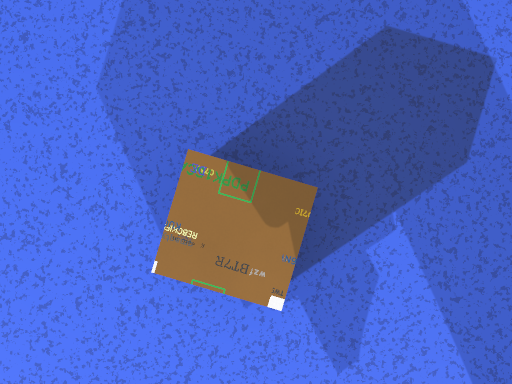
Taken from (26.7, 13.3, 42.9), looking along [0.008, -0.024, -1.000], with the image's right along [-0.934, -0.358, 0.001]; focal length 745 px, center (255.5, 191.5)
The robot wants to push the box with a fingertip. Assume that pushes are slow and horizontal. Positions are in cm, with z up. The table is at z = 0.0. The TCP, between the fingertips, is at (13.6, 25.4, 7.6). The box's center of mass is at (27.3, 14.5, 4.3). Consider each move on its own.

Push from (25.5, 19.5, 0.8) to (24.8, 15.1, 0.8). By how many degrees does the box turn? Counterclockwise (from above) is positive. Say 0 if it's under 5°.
33

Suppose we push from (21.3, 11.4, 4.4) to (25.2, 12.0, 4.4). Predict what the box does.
It slides, and turns counterclockwise by about 15° (seen from above).

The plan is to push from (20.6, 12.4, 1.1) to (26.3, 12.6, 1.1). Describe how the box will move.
It slides, and turns counterclockwise by about 25° (seen from above).
